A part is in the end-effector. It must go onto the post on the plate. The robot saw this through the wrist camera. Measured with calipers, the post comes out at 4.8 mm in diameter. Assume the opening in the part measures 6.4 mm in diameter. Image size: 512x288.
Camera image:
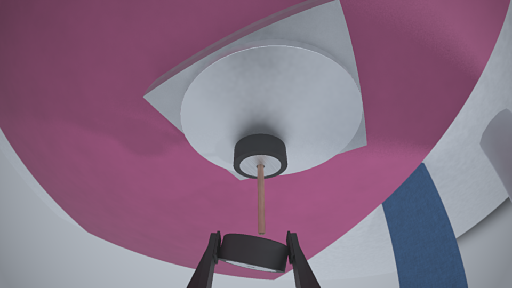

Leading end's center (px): (256, 242)
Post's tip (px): (261, 234)
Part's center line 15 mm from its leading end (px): (250, 266)
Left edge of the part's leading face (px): (224, 236)
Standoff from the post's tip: 5.9 mm
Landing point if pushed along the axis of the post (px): (256, 233)
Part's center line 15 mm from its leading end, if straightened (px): (256, 266)
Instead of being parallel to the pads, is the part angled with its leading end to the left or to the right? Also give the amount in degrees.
Right, 12.0°
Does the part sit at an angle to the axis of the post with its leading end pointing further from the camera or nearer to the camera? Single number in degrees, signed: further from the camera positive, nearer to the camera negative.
1.1
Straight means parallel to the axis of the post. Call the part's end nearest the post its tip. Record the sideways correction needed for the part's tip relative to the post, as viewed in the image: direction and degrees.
Left, 12.0°
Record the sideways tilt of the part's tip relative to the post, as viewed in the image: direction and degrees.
Right, 12.0°
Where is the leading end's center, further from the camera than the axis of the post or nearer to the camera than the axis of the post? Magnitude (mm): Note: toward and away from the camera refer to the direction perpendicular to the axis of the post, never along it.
Can't tell exactly from this view: somewhere between 9.0 mm nearer and 4.0 mm further. I'd look again from closer, or from another side.
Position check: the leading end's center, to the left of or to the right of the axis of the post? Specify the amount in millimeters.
Left, 3.4 mm
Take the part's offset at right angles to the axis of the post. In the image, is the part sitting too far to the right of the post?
No
